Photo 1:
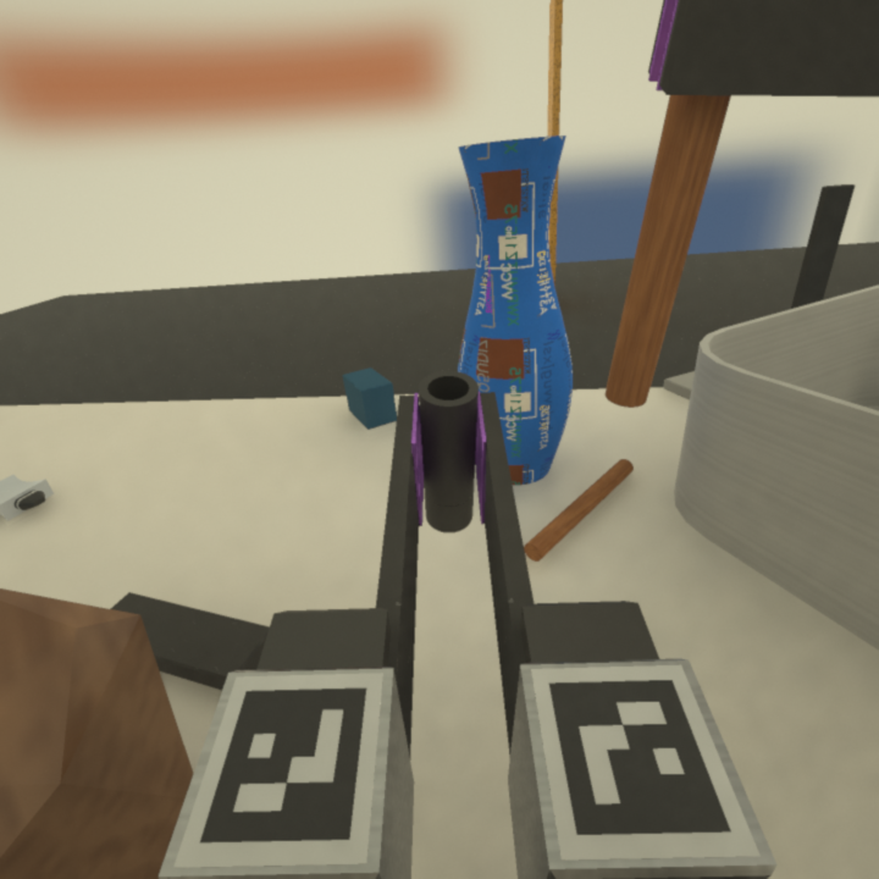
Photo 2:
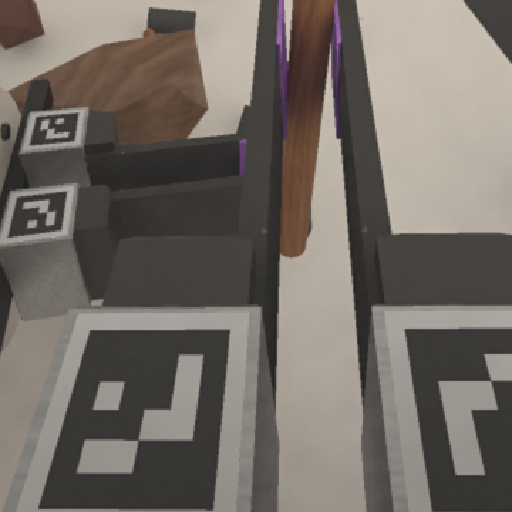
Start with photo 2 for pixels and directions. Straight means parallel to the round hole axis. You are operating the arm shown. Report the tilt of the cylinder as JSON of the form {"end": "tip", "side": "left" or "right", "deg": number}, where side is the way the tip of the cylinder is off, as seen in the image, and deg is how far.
{"end": "tip", "side": "left", "deg": 6}
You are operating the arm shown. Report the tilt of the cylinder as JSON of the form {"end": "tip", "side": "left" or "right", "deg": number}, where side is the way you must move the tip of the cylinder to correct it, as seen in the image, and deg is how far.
{"end": "tip", "side": "right", "deg": 6}
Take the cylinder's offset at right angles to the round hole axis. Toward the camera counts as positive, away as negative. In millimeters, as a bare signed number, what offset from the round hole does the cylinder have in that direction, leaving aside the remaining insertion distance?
33.1
